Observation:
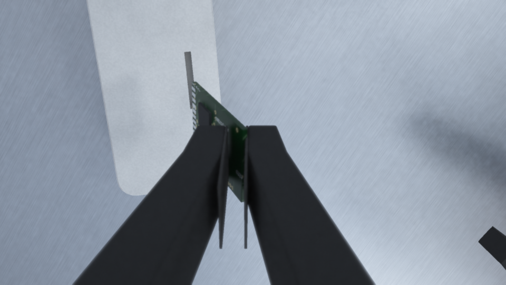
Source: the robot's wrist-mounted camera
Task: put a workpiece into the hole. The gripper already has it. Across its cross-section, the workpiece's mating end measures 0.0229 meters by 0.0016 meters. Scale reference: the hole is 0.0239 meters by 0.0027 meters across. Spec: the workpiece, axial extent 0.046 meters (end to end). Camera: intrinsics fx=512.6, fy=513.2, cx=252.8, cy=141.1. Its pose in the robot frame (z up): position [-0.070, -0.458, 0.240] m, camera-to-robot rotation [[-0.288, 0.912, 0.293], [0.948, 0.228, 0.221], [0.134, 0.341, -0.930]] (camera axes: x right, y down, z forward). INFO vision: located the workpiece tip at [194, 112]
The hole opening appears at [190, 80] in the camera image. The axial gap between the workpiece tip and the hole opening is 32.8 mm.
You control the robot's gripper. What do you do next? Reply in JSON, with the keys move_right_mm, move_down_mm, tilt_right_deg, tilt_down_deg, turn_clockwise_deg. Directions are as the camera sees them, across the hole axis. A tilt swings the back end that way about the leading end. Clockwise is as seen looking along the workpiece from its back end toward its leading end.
{"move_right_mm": -0.6, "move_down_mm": -3.8, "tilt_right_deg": -16, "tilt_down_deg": -4, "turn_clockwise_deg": -4}
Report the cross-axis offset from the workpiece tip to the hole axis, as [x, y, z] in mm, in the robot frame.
[-3.4, -1.6, 0.0]
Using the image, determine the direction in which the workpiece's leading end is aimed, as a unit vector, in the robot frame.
[0.01, -0.28, -0.96]
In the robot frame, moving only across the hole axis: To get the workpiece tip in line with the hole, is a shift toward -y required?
Yes
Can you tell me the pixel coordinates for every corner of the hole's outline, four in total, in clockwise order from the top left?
[184, 51], [190, 51], [196, 108], [190, 108]
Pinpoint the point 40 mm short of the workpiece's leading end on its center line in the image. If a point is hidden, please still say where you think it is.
[236, 158]
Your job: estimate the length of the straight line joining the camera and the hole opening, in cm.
21.4 cm
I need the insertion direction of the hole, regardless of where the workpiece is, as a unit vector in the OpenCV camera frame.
[-0.13, -0.34, 0.93]
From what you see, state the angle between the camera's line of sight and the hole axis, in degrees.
13°
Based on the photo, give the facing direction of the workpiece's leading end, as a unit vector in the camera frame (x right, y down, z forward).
[-0.40, -0.38, 0.83]
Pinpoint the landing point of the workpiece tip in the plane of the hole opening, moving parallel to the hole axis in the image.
[192, 89]
